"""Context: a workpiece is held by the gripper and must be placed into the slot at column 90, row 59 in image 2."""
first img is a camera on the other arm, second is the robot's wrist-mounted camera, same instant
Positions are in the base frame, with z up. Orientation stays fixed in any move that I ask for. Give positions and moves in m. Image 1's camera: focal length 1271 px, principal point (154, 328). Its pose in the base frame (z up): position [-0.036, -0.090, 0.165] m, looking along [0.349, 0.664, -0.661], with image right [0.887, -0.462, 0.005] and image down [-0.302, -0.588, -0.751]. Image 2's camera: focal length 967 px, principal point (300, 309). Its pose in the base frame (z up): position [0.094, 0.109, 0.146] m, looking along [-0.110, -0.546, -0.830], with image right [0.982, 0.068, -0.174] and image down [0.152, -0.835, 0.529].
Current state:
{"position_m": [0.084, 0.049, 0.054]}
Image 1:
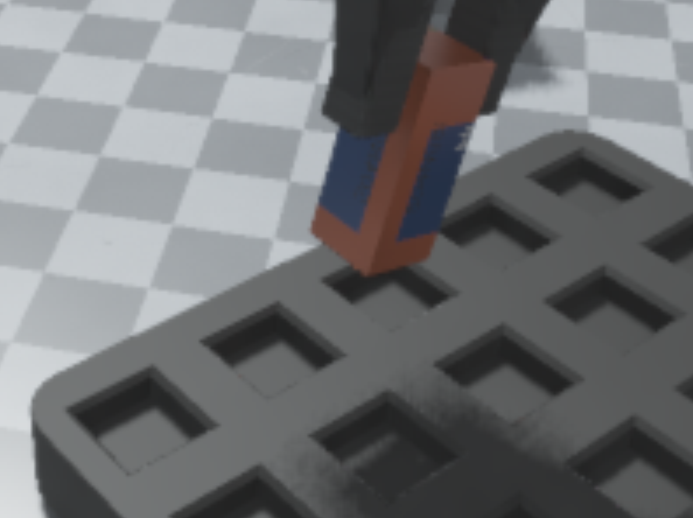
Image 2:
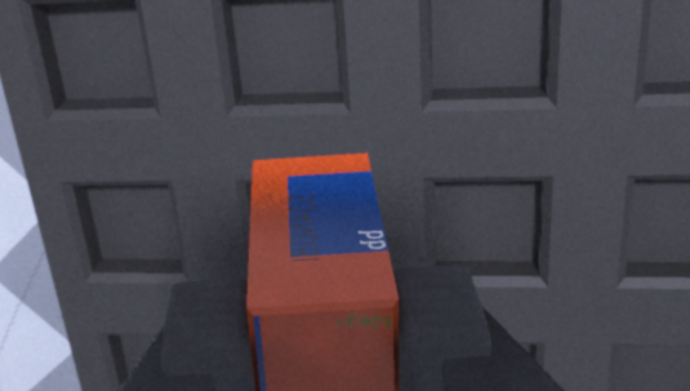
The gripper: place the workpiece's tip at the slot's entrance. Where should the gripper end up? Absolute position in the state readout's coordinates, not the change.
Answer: [0.042, 0.055, 0.026]

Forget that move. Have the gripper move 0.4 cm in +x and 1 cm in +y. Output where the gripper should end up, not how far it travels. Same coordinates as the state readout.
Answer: [0.088, 0.059, 0.054]
